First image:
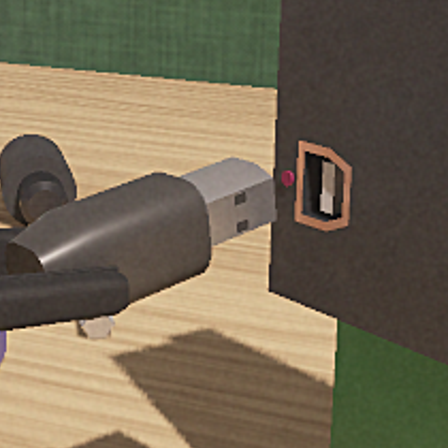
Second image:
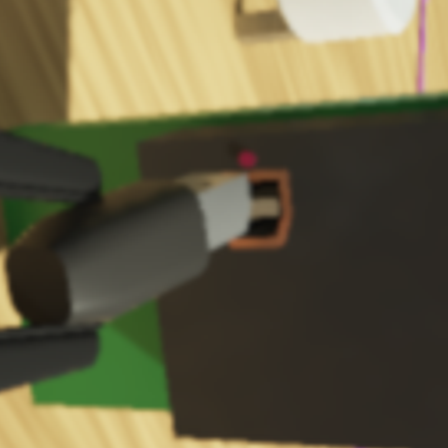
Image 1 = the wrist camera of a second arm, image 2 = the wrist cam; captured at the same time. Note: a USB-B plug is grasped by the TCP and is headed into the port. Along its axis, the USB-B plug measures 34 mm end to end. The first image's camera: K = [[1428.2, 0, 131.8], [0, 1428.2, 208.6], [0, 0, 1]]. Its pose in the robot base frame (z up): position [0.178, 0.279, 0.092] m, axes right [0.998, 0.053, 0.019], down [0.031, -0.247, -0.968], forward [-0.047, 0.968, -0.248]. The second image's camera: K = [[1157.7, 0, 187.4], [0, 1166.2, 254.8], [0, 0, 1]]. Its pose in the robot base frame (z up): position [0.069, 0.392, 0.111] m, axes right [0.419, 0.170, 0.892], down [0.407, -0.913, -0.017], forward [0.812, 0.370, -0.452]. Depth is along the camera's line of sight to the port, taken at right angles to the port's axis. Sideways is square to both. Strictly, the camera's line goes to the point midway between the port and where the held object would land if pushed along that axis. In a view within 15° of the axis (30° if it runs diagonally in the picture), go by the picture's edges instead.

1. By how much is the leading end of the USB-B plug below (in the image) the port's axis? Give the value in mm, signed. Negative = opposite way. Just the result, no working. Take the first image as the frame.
-0.8

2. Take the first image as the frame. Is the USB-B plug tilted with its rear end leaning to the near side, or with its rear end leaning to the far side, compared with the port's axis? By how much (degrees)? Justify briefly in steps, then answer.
If it were straight, the USB-B plug would be seen about 52° from end-on
It's seen about 52° from end-on
Its rear end leans 52 - 52 = 0°
Answer: 0 degrees

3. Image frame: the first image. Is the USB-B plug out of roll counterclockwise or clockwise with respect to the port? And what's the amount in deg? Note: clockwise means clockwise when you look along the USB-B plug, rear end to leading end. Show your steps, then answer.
Across its leading end, its midline runs from [253, 161] to [258, 221]
Matched to the port, that would run from [253, 161] to [259, 222]
So it's rolled about 1° clockwise
Answer: 1 degree clockwise

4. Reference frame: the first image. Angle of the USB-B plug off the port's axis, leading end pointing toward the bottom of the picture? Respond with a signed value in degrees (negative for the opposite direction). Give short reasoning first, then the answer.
Leading end at [256, 192]
20 mm back along its center line: [128, 242]
If it were straight, that would be at [121, 212]
The difference has a component of 30.8 px toward the bottom of the picture
At about 8.61 px/mm, that's 30.8 / 8.61 = 3.6 mm
Its rear end leans asin(3.6 / 20) = 10° that way, so its leading end points toward the top of the picture
Answer: -10

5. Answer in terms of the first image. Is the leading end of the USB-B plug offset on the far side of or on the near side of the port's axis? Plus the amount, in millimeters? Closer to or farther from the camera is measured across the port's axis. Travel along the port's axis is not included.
2.5 mm to the far side

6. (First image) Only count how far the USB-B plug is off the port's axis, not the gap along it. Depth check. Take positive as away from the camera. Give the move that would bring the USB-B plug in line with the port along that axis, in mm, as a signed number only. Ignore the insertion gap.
-2.5
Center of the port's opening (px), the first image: [323, 188]
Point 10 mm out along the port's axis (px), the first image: [260, 198]
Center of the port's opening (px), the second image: [253, 209]
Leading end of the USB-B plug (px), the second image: [224, 202]
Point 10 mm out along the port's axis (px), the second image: [221, 225]
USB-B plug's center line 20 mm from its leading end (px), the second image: [124, 247]
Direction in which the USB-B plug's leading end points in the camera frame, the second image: [0.57, -0.28, 0.77]
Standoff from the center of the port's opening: 8.7 mm
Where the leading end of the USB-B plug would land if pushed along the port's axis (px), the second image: [251, 189]
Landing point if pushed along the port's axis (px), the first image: [309, 184]

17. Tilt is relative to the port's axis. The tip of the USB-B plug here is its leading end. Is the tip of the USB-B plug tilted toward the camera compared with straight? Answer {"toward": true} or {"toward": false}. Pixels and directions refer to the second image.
{"toward": true}

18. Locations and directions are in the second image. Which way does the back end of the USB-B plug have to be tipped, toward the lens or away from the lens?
Toward the lens
